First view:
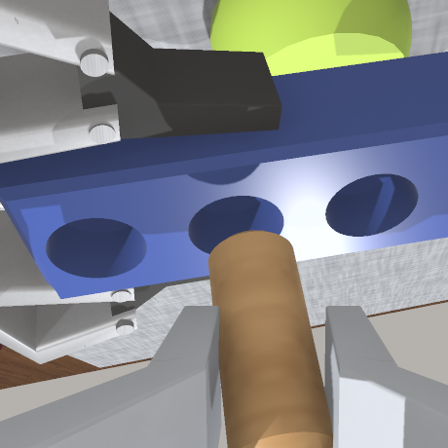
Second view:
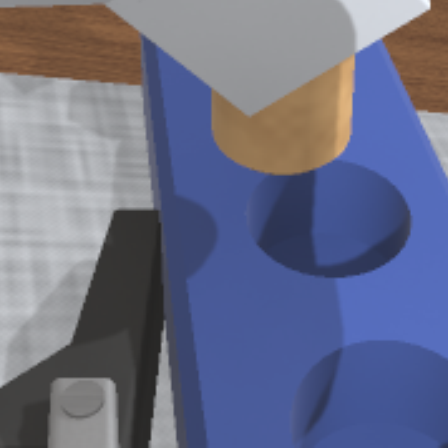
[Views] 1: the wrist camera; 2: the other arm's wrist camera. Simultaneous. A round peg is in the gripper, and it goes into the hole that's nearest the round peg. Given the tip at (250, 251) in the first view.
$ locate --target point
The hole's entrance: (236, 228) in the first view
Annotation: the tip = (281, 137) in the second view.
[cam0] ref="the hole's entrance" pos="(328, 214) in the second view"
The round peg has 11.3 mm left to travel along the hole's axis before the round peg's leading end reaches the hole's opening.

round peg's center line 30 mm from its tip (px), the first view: (273, 396)
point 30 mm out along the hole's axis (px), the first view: (255, 353)
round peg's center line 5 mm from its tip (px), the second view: (281, 104)
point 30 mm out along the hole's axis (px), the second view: (337, 13)
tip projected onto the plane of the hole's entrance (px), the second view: (279, 208)
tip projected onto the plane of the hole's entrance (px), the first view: (243, 209)
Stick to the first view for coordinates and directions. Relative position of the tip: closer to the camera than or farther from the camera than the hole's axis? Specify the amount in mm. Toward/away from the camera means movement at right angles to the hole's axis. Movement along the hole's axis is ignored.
closer, 6 mm
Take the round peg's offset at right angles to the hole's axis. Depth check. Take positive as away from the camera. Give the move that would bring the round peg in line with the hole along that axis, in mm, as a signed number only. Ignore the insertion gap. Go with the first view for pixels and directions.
+6
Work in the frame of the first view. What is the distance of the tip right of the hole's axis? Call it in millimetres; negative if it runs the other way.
+2
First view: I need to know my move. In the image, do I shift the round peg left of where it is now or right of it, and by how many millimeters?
Left of it, 2 mm
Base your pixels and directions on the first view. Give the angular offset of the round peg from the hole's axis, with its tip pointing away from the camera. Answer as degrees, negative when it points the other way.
0
